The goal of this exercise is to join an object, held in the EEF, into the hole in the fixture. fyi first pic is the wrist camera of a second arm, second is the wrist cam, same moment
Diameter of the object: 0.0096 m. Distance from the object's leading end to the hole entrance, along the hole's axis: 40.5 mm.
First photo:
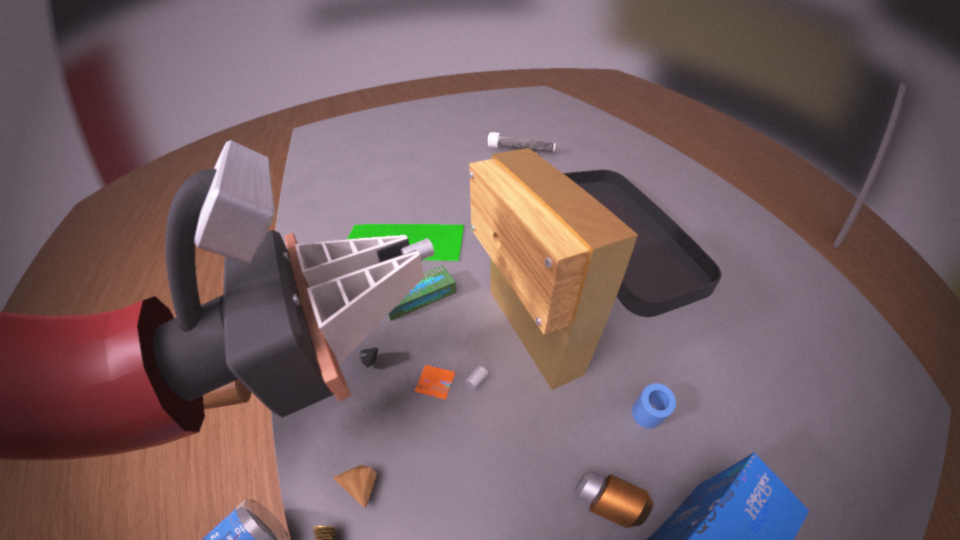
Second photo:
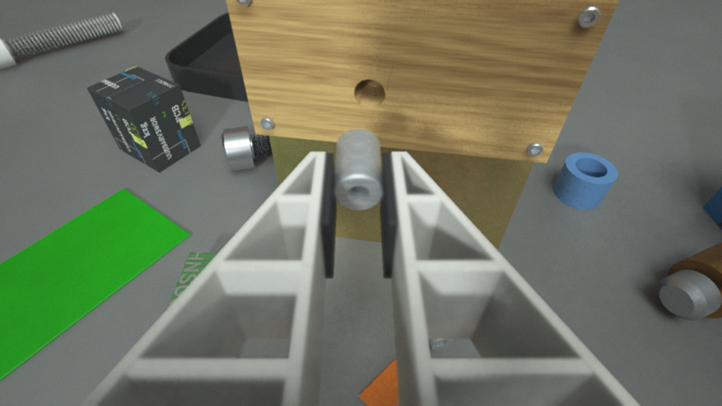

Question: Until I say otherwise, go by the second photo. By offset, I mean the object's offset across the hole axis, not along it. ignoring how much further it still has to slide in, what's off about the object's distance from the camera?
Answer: it's too close

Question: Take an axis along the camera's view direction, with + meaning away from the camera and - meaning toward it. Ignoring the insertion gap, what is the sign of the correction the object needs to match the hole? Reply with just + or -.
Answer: +
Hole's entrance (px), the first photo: (496, 240)
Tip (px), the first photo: (430, 246)
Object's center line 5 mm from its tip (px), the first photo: (421, 250)
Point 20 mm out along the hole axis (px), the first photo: (464, 249)
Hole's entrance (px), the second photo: (369, 93)
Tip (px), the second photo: (358, 146)
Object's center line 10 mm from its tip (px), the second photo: (358, 177)
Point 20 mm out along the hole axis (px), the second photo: (359, 131)
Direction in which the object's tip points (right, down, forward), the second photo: [0.00, -0.72, 0.69]
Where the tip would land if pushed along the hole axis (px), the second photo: (380, 62)
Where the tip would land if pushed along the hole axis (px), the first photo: (499, 228)

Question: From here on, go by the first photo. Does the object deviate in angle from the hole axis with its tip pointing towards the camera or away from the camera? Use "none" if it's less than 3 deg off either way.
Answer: Away
